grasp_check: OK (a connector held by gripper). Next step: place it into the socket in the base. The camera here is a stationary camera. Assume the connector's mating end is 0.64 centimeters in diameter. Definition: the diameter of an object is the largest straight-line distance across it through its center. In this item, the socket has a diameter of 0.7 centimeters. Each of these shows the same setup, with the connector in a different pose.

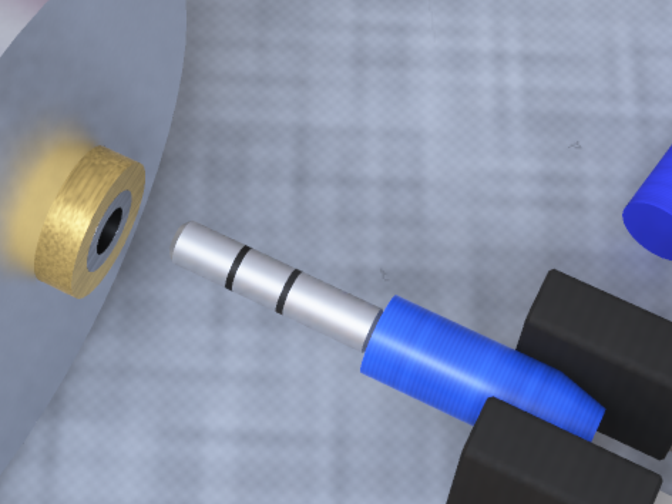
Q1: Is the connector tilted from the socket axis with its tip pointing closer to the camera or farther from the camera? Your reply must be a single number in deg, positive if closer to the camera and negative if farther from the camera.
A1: 0

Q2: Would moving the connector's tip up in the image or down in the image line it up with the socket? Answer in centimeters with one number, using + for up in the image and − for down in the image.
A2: -0.3

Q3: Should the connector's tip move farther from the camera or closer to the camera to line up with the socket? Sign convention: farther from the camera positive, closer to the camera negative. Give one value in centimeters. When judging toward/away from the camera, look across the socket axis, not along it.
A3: -0.2

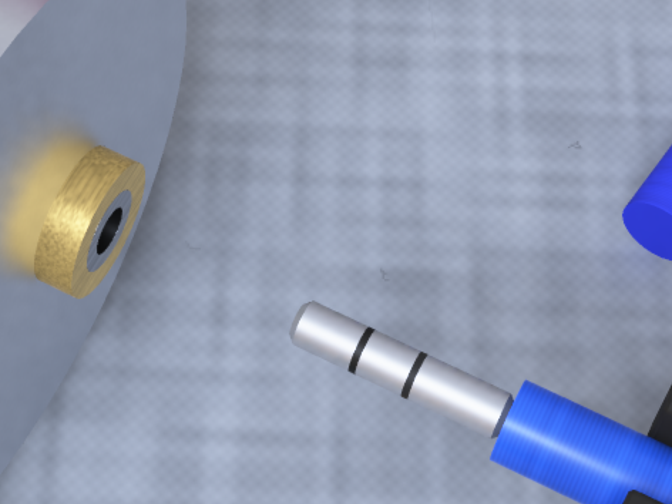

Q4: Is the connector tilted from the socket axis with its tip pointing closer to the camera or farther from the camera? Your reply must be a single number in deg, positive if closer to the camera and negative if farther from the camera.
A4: 0

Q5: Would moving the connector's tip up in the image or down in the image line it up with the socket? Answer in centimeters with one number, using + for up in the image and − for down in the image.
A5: 0.0

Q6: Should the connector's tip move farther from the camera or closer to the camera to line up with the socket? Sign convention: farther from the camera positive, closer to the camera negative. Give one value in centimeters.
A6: 0.0

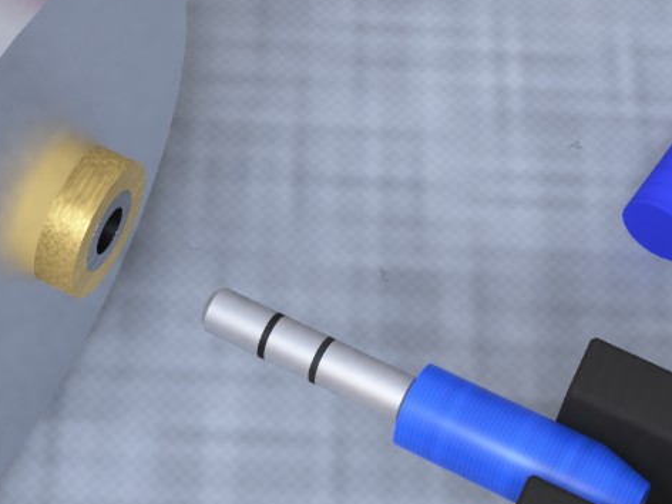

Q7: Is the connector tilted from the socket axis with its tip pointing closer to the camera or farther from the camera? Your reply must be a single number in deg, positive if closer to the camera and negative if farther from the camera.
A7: -7

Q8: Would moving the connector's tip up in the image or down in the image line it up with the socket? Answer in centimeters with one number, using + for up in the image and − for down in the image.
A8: 0.3

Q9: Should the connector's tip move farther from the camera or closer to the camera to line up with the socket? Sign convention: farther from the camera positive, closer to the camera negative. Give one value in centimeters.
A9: 0.2

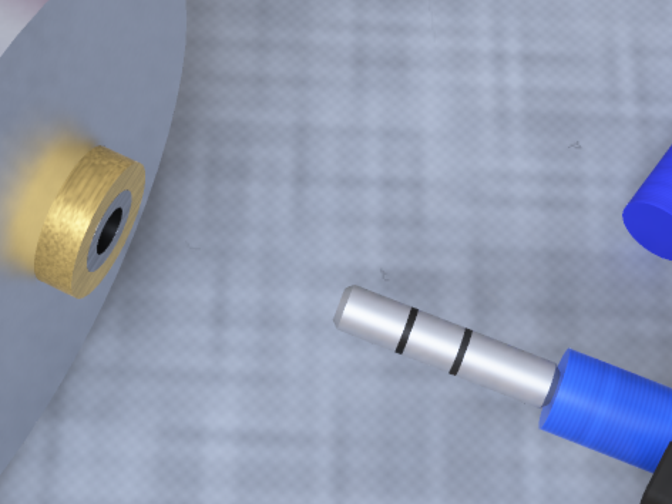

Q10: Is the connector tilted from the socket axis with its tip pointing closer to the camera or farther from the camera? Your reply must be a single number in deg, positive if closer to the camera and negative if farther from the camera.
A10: 8

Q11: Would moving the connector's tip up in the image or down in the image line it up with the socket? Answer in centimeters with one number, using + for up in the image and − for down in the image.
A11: -0.4

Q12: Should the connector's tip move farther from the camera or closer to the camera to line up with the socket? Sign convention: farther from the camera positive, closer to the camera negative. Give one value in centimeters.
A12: -0.2

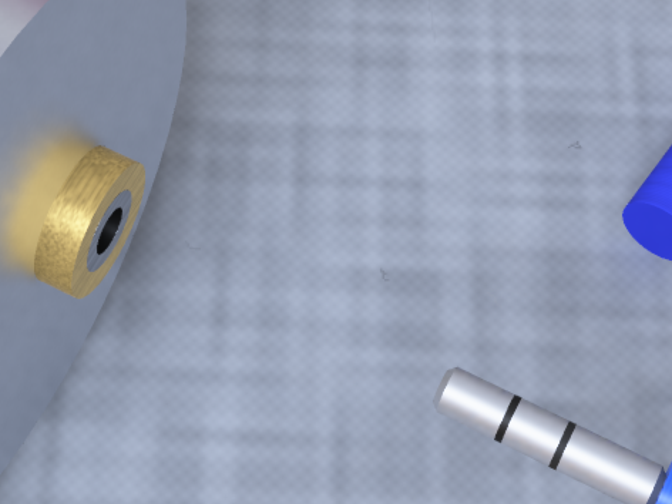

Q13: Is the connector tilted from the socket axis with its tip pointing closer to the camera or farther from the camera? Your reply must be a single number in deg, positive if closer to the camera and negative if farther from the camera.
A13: 0

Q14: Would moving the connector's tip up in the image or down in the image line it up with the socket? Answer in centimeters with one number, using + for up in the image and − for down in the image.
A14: 0.0

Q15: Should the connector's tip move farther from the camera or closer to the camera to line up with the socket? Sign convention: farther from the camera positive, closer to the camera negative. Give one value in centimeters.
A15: 0.0

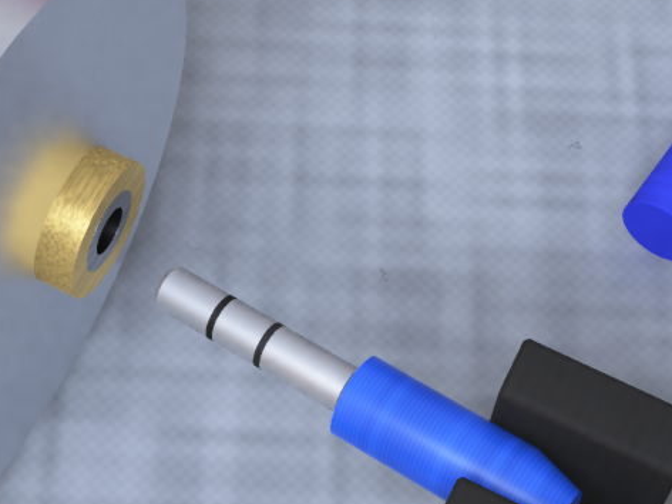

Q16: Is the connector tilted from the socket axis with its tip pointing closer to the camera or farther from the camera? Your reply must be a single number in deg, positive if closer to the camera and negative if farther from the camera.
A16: -9

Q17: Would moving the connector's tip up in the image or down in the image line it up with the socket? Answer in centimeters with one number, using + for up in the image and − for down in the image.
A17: 0.3

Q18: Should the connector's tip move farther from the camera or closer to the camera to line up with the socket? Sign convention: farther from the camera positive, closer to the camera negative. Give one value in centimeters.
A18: 0.1

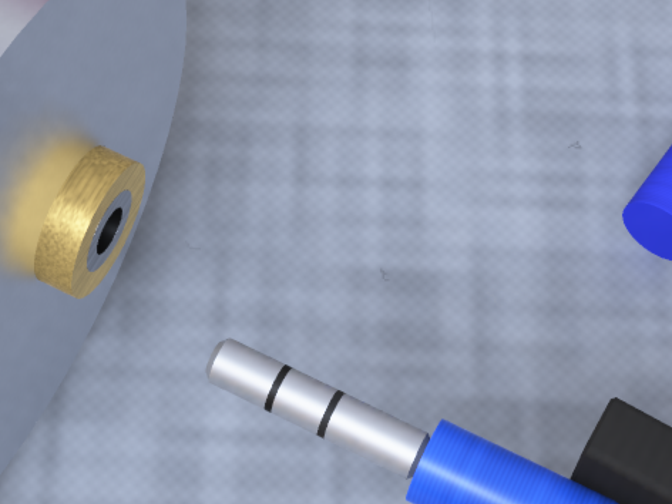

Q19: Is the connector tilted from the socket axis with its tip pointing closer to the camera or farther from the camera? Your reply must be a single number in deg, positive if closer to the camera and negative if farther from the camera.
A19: 0

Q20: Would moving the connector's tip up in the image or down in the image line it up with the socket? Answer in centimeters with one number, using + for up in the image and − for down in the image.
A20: 0.9

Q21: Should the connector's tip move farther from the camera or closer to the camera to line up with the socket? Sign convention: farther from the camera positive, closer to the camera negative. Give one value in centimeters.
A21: 0.3

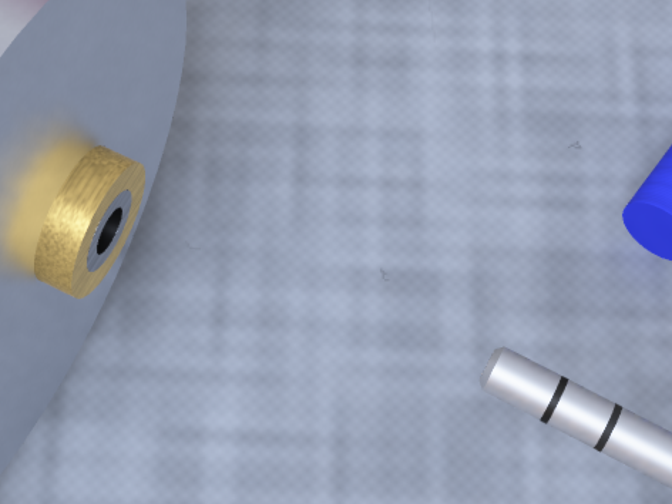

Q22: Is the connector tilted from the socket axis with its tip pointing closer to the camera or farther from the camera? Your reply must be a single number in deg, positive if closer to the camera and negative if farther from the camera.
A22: 4

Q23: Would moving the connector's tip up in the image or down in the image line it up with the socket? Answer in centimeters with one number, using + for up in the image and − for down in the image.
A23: -0.5

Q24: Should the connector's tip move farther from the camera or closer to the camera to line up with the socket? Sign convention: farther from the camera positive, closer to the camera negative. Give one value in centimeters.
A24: -0.1
